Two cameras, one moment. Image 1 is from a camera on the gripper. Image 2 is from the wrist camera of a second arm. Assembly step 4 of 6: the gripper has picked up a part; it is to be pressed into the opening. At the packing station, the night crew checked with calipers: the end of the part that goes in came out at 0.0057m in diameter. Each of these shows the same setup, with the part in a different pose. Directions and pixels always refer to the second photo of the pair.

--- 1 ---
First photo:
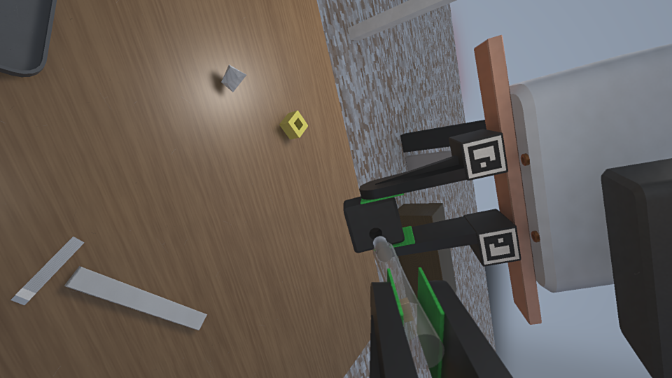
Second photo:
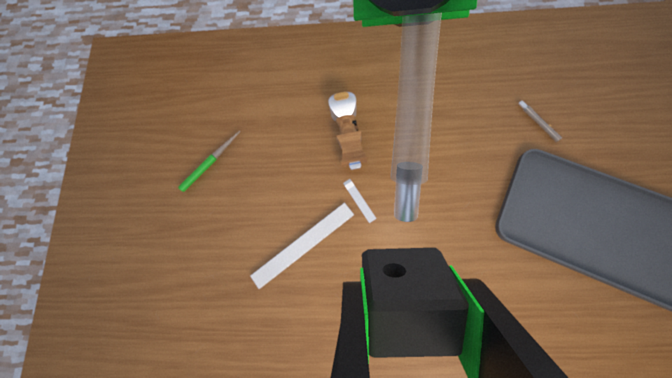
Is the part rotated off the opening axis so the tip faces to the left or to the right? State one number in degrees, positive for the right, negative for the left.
-2

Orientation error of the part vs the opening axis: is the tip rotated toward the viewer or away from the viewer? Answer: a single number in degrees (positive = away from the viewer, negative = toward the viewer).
1

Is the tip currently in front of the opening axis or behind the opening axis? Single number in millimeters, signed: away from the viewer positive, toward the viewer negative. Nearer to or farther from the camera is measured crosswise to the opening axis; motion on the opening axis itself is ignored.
-0.1

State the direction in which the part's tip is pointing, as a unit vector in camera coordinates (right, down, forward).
[0.01, 0.92, 0.40]

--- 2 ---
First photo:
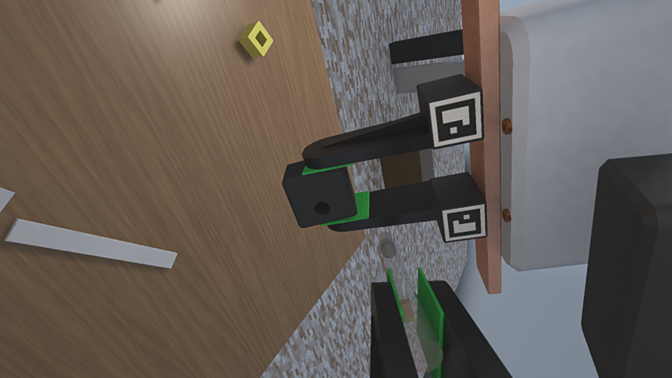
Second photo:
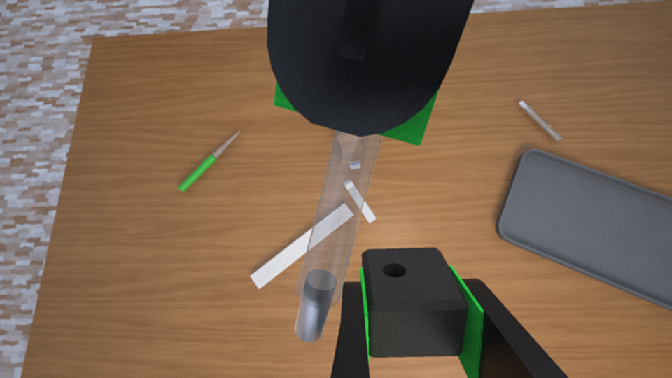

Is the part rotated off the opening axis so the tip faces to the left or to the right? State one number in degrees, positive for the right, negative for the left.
-15

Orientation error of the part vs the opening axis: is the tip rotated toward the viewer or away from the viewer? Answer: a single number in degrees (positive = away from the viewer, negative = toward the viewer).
1

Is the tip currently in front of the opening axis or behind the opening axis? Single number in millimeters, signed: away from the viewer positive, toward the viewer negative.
-21.5

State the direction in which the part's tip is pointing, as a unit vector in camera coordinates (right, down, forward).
[-0.22, 0.90, 0.38]
